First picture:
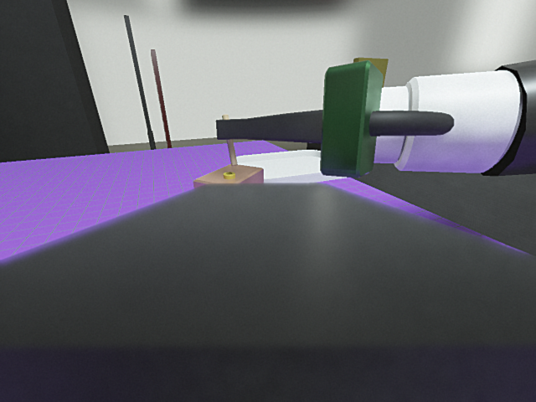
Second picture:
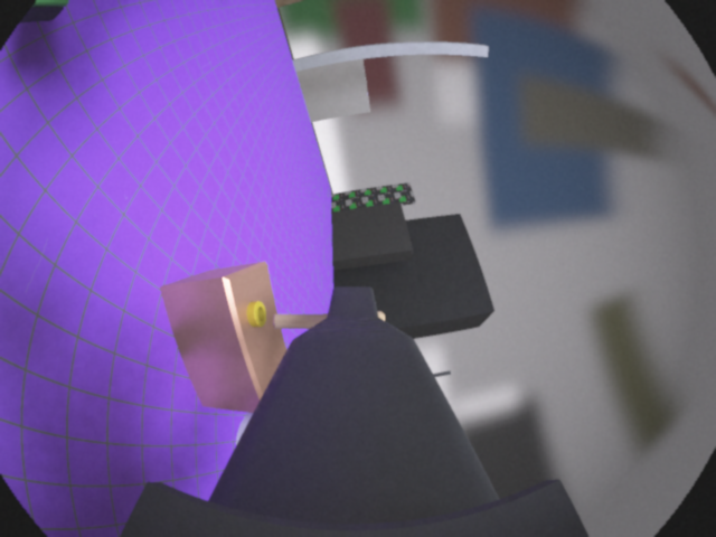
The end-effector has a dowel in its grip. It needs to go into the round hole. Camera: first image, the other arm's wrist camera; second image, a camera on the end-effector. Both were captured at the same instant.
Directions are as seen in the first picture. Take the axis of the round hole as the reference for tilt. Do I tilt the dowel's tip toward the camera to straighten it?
No.
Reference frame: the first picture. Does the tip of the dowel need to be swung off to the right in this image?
No.
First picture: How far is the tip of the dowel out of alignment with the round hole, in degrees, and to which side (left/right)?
7 degrees, right
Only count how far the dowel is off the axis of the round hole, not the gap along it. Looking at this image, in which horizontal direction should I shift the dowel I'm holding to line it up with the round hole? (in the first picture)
To the left.
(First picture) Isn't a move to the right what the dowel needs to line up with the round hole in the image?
No
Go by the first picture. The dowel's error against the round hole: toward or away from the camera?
Toward
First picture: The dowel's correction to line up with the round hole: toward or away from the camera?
Away
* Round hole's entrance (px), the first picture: (229, 173)
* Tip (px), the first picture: (234, 165)
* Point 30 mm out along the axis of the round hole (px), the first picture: (227, 143)
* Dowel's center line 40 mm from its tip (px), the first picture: (226, 124)
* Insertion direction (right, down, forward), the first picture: [0.01, 0.90, 0.43]
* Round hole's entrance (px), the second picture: (261, 313)
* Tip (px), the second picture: (273, 321)
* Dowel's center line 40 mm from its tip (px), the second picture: (364, 319)
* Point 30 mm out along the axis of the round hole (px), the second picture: (323, 308)
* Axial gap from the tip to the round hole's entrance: 8.3 mm
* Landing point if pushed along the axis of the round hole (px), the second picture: (256, 322)
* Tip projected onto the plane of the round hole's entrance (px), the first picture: (235, 173)
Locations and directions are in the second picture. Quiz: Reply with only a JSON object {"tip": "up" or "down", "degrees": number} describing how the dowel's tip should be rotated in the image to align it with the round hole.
{"tip": "down", "degrees": 5}
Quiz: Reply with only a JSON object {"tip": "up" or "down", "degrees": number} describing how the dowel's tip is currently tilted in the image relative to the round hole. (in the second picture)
{"tip": "up", "degrees": 5}
